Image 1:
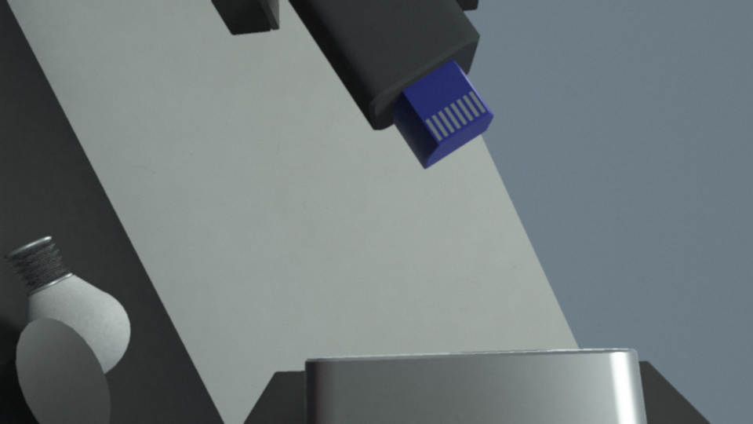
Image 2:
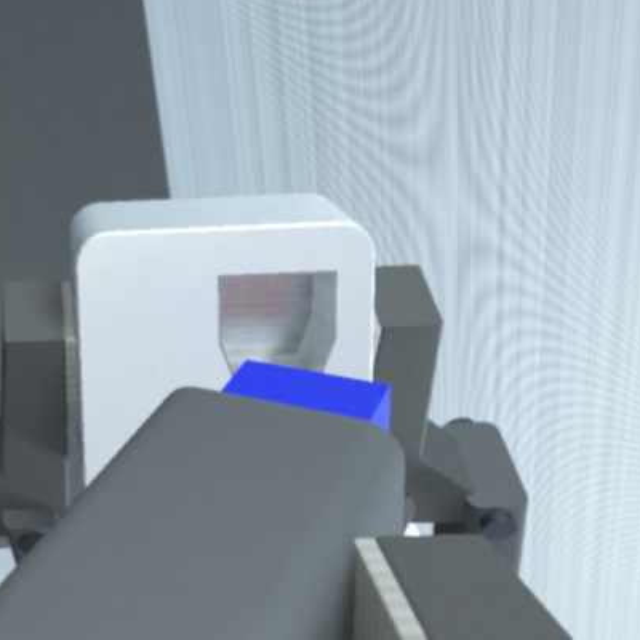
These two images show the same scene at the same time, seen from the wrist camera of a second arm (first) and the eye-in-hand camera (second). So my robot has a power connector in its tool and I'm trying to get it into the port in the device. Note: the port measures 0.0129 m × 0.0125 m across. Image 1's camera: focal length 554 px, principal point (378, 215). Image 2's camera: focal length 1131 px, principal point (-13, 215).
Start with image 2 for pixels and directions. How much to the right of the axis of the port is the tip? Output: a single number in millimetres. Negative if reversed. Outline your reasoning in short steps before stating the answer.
Tip at (316, 435), port at (277, 330)
Gap along the axis ≈ 31.3 mm
Pushed straight in, it lands at (248, 322)
Its miss has a component of 29.5 px to the left
Scale that way ≈ 8.88 px/mm
Offset = 29.5 / 8.88 = 3.3 mm
=> -3.3
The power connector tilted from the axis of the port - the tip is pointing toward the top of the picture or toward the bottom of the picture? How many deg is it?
8 degrees up
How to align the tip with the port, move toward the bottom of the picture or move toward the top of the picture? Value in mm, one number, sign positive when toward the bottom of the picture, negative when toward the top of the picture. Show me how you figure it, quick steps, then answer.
Tip at (316, 435), port at (277, 330)
Gap along the axis ≈ 31.3 mm
Pushed straight in, it lands at (248, 322)
Its miss has a component of 7.6 px toward the top of the picture
Scale that way ≈ 8.42 px/mm
Offset = 7.6 / 8.42 = 0.9 mm
=> 0.9
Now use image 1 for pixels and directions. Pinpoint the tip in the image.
(460, 140)
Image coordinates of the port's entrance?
(499, 351)
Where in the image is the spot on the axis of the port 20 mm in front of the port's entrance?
(488, 209)
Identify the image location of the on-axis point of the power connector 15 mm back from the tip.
(406, 61)
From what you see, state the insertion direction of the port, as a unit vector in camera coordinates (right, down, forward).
[0.03, 0.97, -0.24]
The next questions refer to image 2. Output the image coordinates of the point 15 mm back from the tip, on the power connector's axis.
(257, 529)
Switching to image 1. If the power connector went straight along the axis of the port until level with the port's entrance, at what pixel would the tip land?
(474, 352)
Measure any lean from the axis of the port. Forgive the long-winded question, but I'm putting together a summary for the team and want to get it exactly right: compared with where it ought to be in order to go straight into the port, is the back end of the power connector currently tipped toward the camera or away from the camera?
Toward
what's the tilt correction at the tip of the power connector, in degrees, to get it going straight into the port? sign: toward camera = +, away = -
+11°
